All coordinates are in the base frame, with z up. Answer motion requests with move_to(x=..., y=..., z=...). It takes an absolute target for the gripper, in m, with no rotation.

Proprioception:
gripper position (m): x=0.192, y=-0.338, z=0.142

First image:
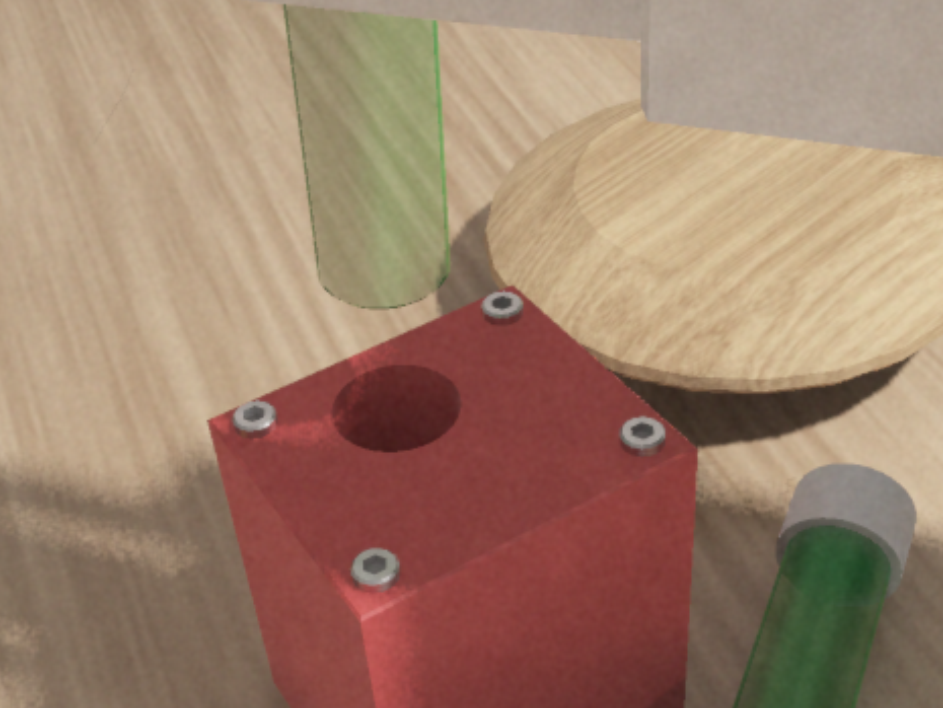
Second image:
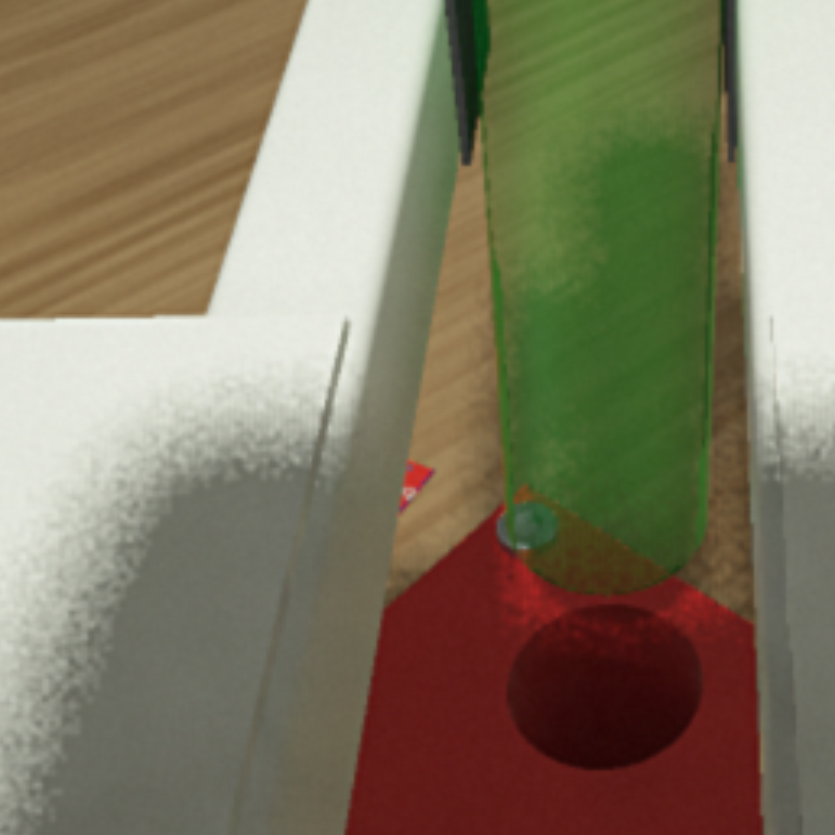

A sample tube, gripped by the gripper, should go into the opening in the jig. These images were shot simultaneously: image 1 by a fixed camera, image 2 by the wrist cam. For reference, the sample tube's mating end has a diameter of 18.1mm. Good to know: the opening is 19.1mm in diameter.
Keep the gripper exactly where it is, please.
move_to(x=0.192, y=-0.338, z=0.142)
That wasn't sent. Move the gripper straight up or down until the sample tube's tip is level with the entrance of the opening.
move_to(x=0.192, y=-0.338, z=0.118)
